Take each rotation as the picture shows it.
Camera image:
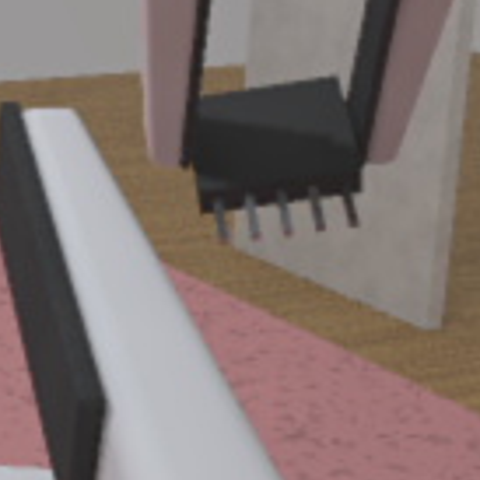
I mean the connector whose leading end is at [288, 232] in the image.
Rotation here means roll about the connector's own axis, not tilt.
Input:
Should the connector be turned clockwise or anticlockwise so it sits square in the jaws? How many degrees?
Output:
Clockwise, 12°

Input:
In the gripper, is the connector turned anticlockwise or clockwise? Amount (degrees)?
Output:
Anticlockwise, 12°
